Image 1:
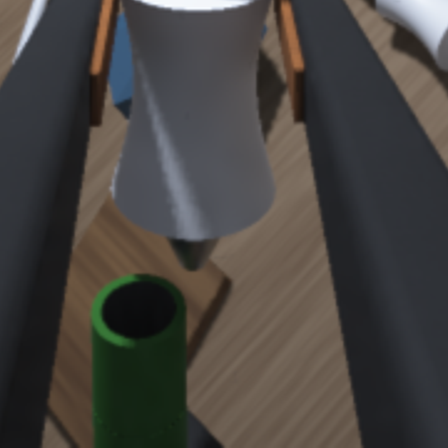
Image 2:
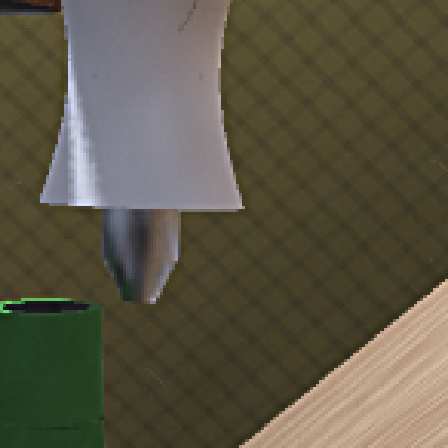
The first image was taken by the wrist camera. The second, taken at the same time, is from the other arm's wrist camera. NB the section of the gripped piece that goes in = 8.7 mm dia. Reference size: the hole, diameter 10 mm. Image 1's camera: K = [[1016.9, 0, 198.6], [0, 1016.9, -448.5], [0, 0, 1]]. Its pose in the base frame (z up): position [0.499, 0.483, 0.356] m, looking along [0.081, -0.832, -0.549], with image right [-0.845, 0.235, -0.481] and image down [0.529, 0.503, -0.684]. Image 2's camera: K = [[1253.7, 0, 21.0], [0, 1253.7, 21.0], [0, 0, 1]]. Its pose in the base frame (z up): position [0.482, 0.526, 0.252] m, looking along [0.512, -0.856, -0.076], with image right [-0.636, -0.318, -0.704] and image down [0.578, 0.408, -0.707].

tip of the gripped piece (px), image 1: (192, 261)
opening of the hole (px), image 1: (138, 308)
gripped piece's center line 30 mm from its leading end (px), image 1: (195, 45)
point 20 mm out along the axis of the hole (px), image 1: (136, 159)
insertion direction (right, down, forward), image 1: [0.01, 1.00, 0.03]
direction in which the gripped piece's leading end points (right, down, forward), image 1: [-0.01, 1.00, -0.01]
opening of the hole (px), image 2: (45, 306)
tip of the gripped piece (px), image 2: (139, 300)
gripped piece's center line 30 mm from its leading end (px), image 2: (144, 34)
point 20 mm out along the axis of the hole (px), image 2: (43, 124)
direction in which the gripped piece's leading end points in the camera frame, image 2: [-0.03, 0.99, -0.11]
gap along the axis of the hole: 0.2 mm
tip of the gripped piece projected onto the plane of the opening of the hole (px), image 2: (139, 302)
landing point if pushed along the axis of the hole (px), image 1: (192, 263)
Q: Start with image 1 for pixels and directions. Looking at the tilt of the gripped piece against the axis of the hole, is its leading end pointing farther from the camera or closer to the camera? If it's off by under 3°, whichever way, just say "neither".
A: neither
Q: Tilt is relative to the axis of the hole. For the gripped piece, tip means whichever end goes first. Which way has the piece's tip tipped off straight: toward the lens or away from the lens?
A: Toward the lens, by 2°.
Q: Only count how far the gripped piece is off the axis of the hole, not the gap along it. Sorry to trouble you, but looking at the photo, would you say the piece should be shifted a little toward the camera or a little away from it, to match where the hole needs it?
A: toward
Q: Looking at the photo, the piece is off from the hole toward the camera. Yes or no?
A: No
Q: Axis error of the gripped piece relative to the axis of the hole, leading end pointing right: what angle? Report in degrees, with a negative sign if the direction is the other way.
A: -1
